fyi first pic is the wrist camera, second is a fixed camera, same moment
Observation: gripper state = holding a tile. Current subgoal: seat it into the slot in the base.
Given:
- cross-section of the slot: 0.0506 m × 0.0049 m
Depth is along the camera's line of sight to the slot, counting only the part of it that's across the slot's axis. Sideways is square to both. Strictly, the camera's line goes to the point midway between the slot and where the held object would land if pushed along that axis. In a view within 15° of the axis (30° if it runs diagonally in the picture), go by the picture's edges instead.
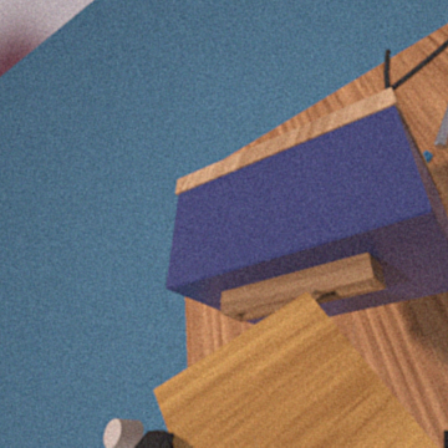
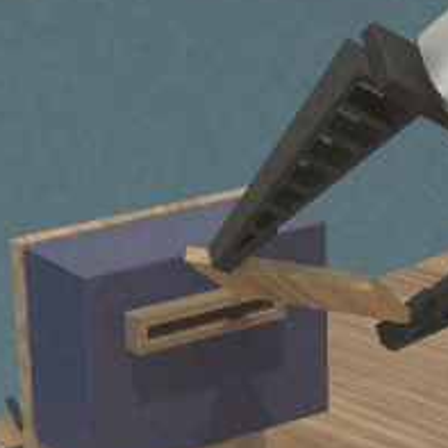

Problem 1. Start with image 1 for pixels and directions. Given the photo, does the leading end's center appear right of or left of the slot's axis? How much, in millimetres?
Left, 19.9 mm
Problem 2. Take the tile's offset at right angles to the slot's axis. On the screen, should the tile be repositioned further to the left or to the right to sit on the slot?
It should be repositioned further to the right.
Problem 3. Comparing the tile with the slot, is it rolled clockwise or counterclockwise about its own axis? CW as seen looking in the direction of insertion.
Clockwise
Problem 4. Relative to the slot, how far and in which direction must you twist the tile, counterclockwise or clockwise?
Twist it 32° counterclockwise.
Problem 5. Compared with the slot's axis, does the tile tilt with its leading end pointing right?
No
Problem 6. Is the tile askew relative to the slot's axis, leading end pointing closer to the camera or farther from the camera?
Farther
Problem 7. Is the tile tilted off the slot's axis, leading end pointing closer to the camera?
No
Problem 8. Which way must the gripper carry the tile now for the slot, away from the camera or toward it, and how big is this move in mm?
Away from the camera, 14.6 mm.
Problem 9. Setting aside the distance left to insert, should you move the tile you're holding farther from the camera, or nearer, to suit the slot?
Farther
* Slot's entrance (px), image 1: (299, 302)
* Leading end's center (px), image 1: (238, 339)
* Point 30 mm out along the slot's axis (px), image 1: (308, 405)
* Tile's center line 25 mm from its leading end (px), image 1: (286, 422)
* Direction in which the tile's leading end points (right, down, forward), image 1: [-0.55, -0.46, 0.70]
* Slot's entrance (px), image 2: (213, 318)
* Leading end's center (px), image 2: (211, 271)
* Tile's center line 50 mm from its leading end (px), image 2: (362, 296)
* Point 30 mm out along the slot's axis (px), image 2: (266, 344)
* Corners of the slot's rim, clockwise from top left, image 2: (148, 327), (276, 295), (276, 309), (148, 341)
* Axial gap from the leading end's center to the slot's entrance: 14.5 mm
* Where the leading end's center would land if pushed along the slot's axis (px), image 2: (186, 259)
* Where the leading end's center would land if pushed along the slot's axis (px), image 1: (239, 290)
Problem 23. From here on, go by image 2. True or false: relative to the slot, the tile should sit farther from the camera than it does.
True
